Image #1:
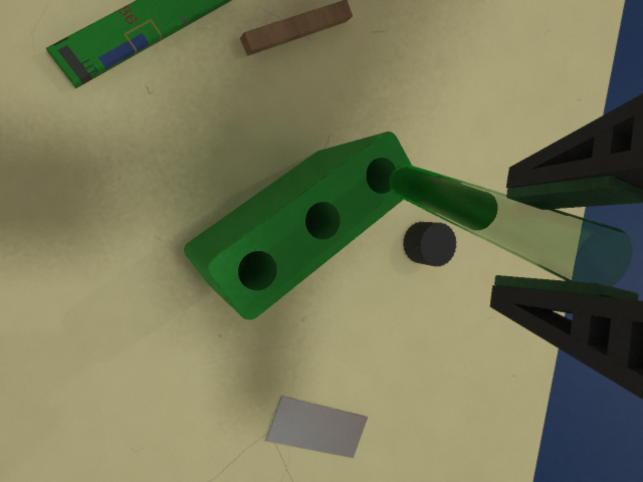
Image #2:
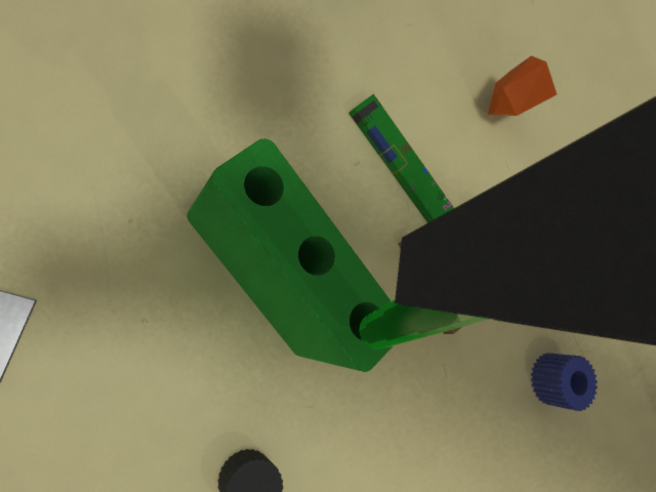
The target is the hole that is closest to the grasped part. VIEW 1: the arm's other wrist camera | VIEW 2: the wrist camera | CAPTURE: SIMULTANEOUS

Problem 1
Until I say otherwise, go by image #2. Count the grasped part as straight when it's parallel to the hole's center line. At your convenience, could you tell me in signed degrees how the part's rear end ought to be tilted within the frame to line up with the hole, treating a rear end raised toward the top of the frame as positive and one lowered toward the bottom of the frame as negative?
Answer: -8°

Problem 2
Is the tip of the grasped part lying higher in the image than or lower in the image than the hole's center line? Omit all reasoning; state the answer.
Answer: Lower

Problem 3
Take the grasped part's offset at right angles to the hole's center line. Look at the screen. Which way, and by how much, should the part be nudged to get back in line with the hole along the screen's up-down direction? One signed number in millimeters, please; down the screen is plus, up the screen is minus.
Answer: -3 mm

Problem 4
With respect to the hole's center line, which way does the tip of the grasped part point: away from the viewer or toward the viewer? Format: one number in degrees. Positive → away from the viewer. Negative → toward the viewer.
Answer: +13

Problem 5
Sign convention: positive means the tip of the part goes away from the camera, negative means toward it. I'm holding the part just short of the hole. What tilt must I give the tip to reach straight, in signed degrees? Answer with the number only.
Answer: -13

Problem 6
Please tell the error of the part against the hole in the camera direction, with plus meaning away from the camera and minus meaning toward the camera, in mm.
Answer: -2 mm

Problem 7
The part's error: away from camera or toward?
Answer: Toward the camera.
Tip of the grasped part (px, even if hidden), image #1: (403, 180)
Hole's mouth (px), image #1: (381, 175)
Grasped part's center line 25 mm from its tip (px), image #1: (437, 194)
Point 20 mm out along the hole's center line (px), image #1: (414, 172)
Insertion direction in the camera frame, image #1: [-0.40, -0.07, 0.91]
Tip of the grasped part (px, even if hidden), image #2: (376, 331)
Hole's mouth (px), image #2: (366, 321)
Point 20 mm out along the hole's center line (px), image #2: (398, 322)
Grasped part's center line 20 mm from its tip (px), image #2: (396, 322)
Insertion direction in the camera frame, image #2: [-0.41, 0.13, 0.90]
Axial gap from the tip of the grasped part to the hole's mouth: 10 mm
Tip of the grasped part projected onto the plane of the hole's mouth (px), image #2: (361, 330)
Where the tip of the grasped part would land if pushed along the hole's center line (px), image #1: (388, 181)
